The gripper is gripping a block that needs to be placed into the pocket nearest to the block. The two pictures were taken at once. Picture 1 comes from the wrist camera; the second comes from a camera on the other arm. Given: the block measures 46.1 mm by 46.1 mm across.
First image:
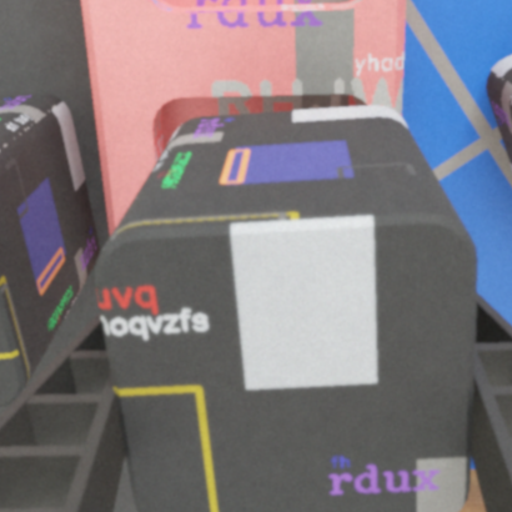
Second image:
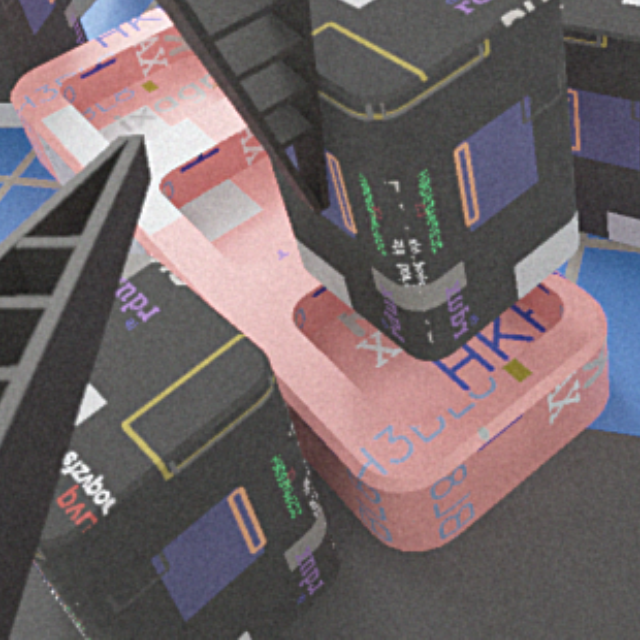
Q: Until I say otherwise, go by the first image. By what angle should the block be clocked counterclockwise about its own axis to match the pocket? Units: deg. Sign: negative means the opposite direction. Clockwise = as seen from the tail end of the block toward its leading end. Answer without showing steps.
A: -2

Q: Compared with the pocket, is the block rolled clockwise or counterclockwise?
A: Counterclockwise

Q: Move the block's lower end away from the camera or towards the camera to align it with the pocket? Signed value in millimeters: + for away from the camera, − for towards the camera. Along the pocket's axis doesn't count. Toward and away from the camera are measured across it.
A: 0.4

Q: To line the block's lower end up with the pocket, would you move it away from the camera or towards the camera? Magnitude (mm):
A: Away, 0.4 mm

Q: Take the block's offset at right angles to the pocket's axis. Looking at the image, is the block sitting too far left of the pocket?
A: No

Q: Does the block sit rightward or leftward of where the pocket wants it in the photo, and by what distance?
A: Rightward, 6.1 mm

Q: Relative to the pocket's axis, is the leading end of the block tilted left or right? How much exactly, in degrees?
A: Right, 1°

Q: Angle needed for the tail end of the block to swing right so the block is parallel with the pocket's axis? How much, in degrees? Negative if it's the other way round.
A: 1

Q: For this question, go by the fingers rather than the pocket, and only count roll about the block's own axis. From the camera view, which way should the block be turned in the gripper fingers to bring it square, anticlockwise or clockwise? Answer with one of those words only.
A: clockwise

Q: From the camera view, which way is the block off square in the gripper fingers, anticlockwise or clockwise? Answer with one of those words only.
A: anticlockwise

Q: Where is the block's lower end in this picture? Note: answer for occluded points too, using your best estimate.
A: (294, 223)

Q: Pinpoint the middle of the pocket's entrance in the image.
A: (266, 203)

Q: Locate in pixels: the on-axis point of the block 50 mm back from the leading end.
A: (293, 338)

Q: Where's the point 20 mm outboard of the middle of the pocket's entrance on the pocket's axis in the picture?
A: (263, 235)

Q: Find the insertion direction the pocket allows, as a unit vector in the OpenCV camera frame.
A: [0.00, -0.41, 0.91]

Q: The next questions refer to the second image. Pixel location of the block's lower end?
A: (438, 252)

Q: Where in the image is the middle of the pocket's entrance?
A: (425, 310)

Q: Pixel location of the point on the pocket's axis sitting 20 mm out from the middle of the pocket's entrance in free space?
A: (413, 246)

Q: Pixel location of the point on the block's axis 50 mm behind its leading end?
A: (401, 65)

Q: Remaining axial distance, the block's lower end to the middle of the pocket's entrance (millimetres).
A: 13.6 mm

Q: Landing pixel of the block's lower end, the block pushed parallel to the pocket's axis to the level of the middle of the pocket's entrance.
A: (446, 294)

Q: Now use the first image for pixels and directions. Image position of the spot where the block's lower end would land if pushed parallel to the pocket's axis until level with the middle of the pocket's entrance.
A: (294, 202)
